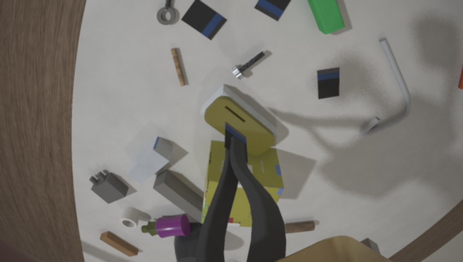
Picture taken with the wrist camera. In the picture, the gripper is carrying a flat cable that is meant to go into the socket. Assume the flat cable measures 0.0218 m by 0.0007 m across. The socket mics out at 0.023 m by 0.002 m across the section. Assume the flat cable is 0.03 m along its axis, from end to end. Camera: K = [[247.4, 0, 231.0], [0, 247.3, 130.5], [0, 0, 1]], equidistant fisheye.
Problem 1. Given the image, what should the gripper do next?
It's lined up and straight, so slide it straight in.
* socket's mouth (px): (235, 114)
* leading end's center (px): (235, 129)
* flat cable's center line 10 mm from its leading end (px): (236, 137)
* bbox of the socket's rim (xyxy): [224, 105, 246, 122]
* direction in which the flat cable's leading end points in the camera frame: [0.00, -0.59, 0.81]
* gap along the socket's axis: 0.0217 m
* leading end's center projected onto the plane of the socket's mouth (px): (235, 114)
